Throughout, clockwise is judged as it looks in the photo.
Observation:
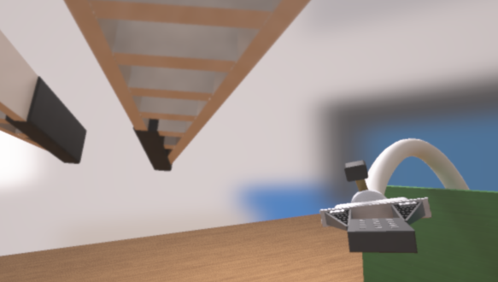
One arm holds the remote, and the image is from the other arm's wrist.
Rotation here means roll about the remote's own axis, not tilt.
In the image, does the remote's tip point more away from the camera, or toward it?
Toward

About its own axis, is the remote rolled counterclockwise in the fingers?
No
